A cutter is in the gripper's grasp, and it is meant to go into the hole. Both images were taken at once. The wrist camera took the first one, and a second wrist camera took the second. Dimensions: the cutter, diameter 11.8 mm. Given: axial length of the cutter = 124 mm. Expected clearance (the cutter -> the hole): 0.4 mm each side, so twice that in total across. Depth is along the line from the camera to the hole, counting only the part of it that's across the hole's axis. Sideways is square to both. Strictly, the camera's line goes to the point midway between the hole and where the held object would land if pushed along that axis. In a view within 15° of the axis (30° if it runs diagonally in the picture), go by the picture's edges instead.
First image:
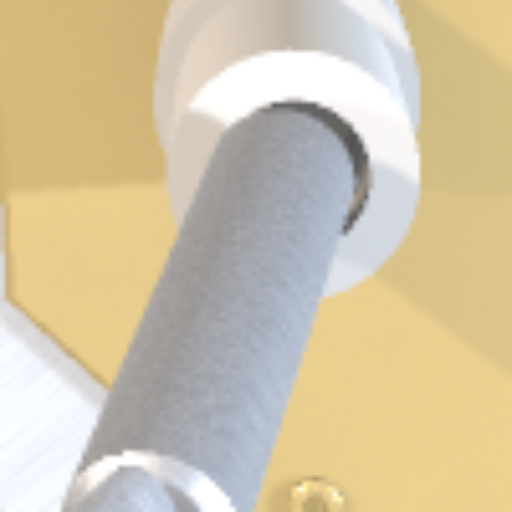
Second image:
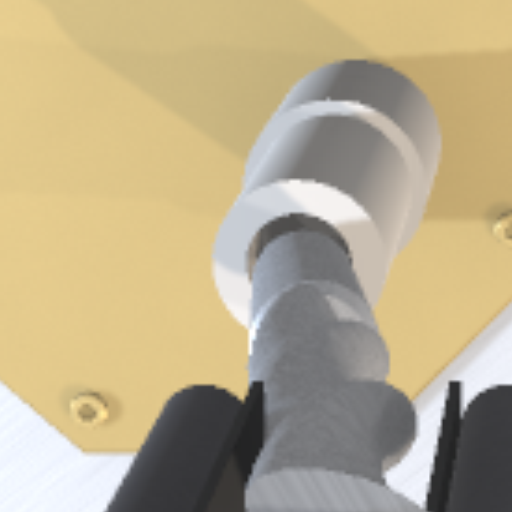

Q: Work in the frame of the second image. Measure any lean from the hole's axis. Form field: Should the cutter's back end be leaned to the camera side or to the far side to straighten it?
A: The back end should be leaned 15° to the far side.

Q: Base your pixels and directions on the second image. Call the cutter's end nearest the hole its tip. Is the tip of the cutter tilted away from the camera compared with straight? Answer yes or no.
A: yes

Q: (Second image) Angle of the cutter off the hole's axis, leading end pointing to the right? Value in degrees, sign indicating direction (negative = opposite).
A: -3

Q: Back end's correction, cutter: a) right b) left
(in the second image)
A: b
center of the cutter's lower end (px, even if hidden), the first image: (284,171)
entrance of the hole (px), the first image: (293,177)
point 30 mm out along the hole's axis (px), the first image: (300,271)
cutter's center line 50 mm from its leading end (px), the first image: (164,494)
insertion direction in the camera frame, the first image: [0.00, -0.37, 0.93]
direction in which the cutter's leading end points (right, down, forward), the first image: [0.17, -0.56, 0.81]
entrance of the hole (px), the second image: (299,264)
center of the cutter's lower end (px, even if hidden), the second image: (303,279)
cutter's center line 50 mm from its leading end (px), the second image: (313,338)
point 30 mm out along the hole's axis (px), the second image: (256,355)
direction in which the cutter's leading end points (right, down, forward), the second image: [-0.17, -0.01, 0.99]
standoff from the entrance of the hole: 2.5 mm
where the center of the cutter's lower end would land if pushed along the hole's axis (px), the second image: (306,272)
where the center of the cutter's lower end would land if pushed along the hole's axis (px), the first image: (283,165)

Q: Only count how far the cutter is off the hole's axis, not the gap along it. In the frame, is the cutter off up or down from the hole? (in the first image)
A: up

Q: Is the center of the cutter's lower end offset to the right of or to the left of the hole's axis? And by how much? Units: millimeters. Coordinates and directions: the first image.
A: left, 0.8 mm

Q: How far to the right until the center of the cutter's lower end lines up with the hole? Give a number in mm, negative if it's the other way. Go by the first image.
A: 0.8

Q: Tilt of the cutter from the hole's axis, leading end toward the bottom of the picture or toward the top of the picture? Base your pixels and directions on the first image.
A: up

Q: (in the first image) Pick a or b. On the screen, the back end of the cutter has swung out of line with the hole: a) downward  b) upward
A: a
